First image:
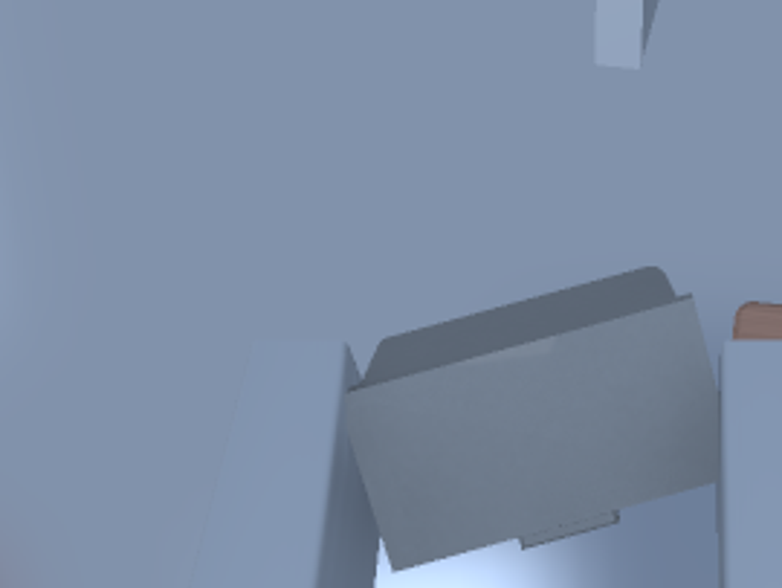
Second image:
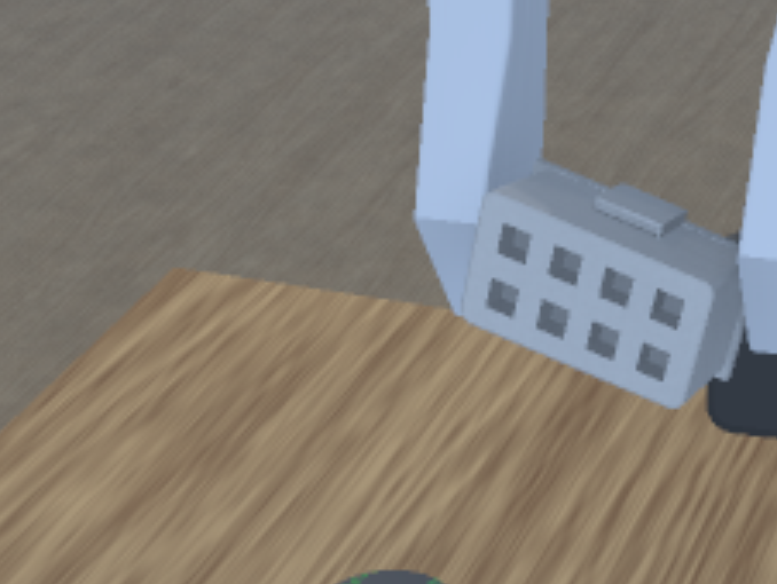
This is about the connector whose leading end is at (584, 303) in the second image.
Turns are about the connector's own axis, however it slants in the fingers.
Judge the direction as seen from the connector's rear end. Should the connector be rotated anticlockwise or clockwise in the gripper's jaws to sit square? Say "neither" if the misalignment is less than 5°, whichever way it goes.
clockwise
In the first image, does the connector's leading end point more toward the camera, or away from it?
away
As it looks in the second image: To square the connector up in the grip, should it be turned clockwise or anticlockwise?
anticlockwise
